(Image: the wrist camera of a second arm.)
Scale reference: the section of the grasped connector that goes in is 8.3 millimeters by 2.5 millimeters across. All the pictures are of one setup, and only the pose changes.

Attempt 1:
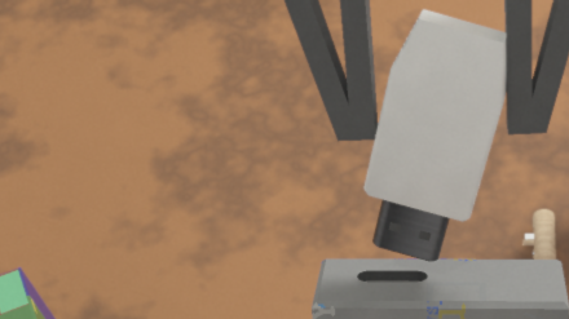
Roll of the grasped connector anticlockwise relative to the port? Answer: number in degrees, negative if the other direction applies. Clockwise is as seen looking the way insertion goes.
-6
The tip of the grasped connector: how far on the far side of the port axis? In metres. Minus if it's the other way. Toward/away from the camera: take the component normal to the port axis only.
0.000
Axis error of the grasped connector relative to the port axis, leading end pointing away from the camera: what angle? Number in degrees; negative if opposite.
2
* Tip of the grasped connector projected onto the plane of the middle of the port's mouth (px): (405, 277)

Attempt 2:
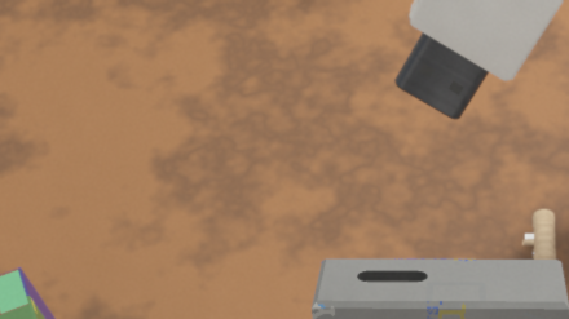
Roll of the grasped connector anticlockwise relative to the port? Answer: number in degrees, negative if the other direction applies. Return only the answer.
-1
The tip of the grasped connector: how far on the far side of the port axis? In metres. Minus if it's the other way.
-0.003
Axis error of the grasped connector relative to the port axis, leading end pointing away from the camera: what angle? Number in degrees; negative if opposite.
3
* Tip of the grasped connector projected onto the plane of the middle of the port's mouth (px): (428, 285)
